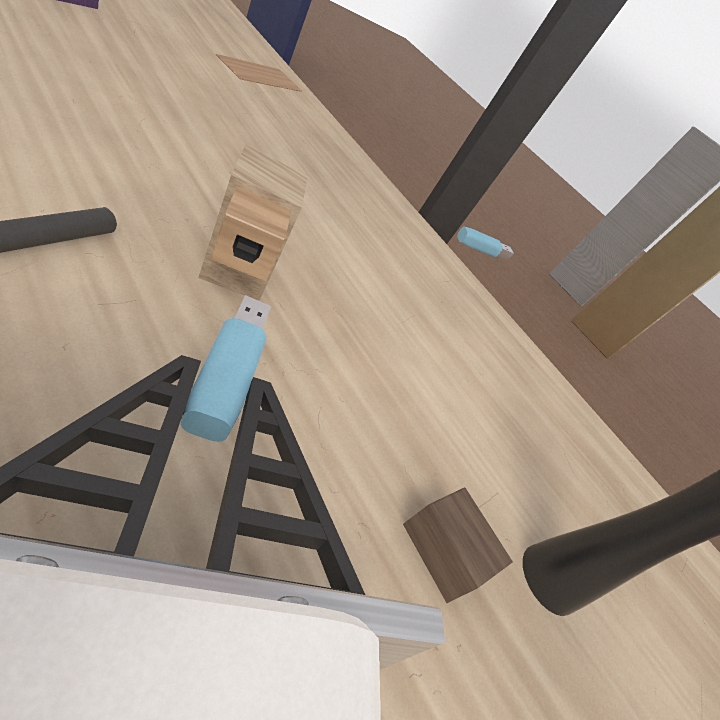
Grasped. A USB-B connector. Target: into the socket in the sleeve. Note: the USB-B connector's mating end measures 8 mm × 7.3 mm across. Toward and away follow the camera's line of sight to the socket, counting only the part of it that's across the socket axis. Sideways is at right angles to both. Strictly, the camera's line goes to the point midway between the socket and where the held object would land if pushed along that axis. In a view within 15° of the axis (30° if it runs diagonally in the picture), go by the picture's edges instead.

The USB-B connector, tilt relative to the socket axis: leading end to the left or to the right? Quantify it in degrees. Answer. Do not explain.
5° right
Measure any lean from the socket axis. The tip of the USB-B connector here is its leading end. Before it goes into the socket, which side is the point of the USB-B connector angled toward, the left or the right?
It's angled toward the right.
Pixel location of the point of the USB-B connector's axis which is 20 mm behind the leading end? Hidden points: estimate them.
(236, 353)
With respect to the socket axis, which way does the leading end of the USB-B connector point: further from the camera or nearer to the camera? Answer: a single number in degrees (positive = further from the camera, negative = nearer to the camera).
1
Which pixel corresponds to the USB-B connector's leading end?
(254, 308)
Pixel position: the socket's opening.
(246, 249)
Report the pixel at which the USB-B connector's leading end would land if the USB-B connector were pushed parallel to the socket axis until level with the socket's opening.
(264, 270)
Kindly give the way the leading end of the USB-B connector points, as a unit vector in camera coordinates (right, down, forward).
[0.08, -0.68, 0.73]
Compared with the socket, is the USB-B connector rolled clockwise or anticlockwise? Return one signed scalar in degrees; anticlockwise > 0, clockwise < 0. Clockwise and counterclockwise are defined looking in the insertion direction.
1
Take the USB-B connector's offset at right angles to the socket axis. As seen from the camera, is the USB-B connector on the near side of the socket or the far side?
far
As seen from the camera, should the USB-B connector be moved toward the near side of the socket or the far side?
near
